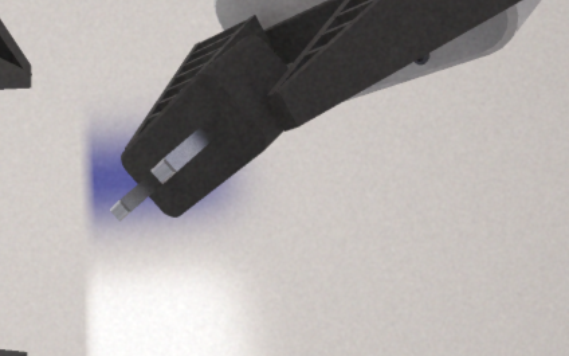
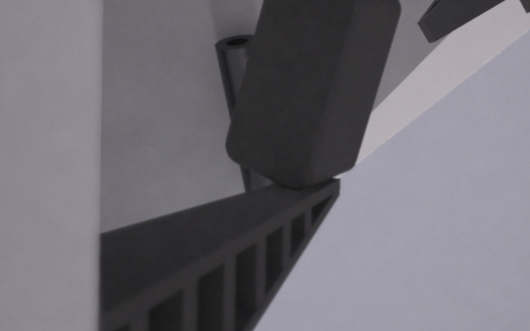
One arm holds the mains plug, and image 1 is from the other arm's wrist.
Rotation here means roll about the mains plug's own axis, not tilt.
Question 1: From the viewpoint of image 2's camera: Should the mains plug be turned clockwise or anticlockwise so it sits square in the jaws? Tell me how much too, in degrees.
Anticlockwise, 17.1 degrees

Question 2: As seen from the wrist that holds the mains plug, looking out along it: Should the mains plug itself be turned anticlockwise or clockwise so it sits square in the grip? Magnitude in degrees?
Anticlockwise, 17.1 degrees
